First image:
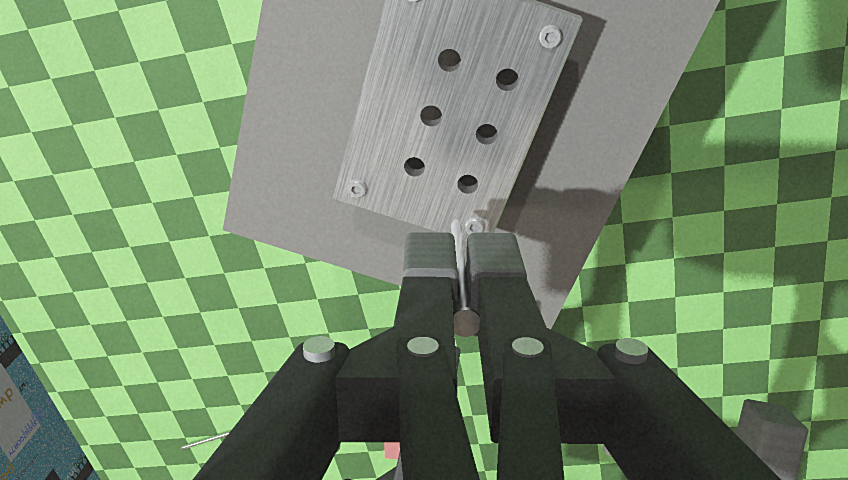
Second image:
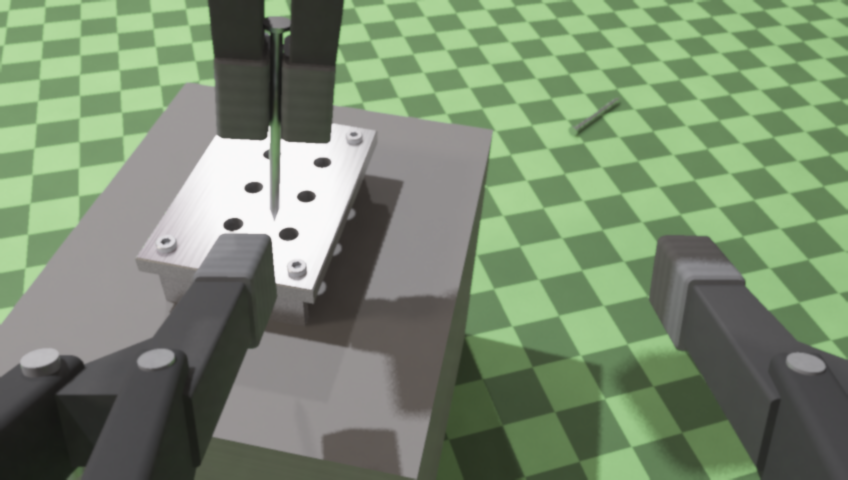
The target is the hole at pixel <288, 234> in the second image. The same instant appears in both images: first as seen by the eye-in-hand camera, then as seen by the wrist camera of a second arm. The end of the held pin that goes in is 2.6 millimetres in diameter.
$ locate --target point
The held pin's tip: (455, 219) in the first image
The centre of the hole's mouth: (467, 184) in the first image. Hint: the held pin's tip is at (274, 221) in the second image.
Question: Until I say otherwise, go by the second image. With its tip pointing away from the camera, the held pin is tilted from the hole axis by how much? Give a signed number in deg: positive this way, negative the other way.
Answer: -5
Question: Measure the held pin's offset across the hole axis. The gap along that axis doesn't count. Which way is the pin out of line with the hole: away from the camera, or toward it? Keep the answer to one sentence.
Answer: It is out of line toward the camera.
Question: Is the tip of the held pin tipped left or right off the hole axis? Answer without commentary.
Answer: left
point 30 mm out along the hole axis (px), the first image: (461, 243)
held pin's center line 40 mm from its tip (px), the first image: (463, 300)
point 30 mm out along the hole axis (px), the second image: (277, 135)
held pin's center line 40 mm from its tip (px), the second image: (276, 63)
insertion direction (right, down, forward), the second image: [-0.05, 0.71, 0.70]
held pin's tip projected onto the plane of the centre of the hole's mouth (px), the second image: (278, 250)
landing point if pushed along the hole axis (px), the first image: (457, 202)
